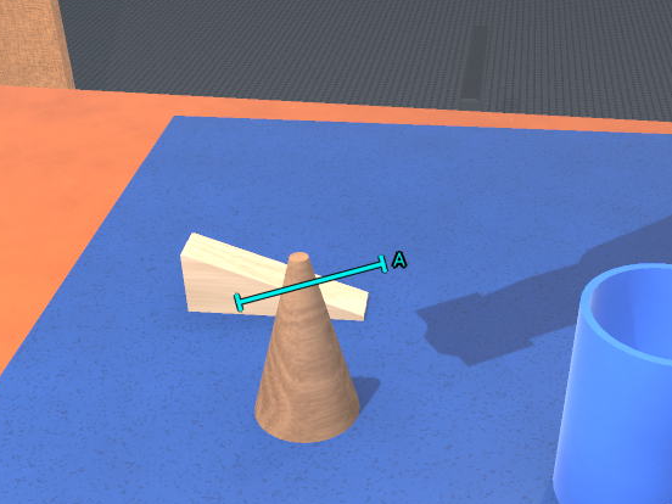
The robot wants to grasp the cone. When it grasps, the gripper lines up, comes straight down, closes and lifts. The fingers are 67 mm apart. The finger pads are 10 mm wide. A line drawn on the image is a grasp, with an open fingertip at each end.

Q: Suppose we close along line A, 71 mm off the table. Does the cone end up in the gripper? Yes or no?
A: Yes
